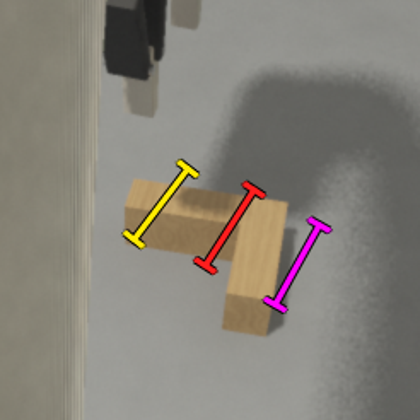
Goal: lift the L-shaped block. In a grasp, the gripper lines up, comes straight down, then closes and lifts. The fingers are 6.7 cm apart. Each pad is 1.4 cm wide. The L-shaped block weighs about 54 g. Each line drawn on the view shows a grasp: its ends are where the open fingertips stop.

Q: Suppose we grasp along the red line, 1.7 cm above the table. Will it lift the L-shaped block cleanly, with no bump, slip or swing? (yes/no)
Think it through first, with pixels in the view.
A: Open fingertips: [205, 265] and [254, 189]
Way in: clear.
The fingers overlap it by 1.2 cm from their tips.
Width at the pads: 2.6 cm
Once gripped, the pads press on it about 10° from head-on.
Weight: about 54 g
Center of mass: [221, 243], 1.5 cm horizontally from the middle of where it's gripped
The pads can hold that.
Answer: yes
